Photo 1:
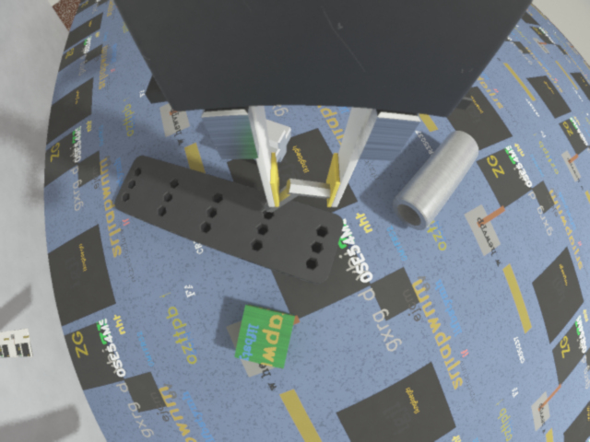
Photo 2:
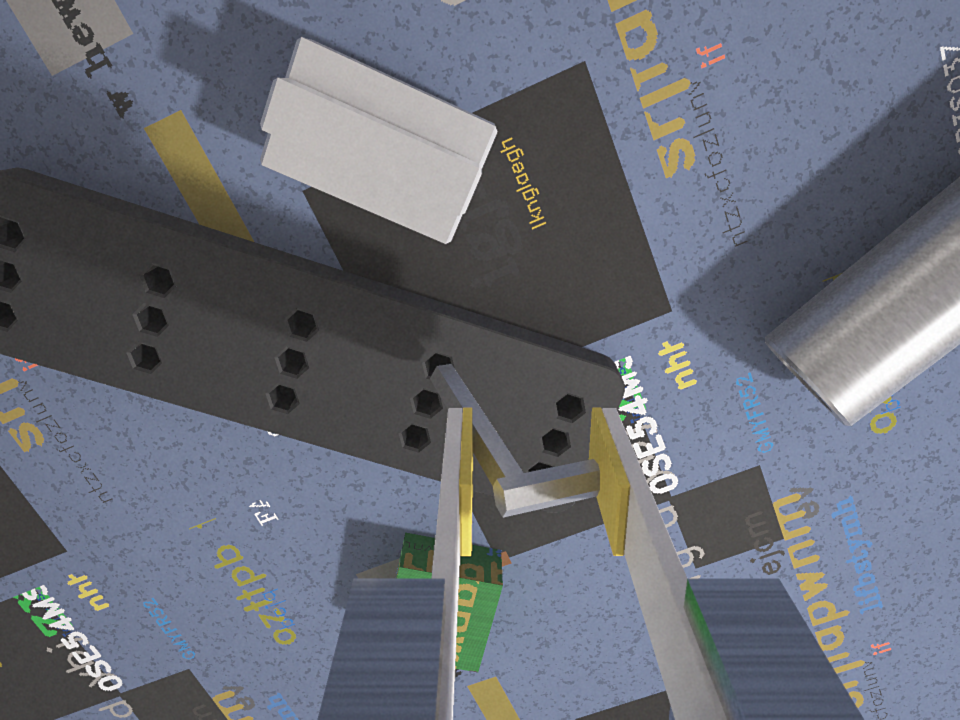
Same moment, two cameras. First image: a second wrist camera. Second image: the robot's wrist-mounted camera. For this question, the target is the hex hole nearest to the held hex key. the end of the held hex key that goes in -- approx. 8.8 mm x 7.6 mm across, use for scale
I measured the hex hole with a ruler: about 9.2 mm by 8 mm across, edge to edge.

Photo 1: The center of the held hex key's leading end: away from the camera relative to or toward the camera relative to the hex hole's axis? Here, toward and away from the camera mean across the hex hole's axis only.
away
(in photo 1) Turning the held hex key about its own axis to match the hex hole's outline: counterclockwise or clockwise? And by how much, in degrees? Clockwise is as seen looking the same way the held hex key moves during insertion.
clockwise, 19°
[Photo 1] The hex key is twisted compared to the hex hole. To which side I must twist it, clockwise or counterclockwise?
Clockwise
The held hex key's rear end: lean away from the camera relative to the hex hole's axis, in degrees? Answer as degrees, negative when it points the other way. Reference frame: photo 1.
-13
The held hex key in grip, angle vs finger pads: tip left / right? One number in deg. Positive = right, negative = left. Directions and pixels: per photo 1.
-20
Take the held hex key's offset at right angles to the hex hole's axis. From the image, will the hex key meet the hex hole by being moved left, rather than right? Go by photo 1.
Yes
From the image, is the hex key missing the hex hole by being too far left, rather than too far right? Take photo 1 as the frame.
No
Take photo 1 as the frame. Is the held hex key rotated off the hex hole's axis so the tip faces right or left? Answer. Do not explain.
left
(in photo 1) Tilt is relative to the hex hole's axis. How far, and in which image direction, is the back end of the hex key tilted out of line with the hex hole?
17° to the right
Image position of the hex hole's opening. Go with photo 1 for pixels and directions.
[267, 213]
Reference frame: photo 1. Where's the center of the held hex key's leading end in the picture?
[269, 206]
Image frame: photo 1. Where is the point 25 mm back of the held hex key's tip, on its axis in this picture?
[279, 199]
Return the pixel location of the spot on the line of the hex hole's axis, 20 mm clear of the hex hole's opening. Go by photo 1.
[265, 205]
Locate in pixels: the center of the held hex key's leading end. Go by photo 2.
[443, 375]
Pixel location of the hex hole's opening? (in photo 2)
[438, 367]
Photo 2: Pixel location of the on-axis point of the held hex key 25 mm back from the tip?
[471, 419]
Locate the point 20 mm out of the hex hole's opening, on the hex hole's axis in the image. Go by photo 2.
[434, 394]
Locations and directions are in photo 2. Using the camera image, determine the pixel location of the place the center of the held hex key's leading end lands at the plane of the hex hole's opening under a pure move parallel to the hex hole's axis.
[445, 361]
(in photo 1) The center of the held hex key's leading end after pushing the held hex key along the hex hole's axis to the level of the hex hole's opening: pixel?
[270, 211]
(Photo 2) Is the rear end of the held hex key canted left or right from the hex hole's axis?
right
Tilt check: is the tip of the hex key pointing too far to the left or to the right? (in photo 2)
left
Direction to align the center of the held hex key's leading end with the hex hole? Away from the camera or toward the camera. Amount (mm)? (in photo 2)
away, 2.1 mm
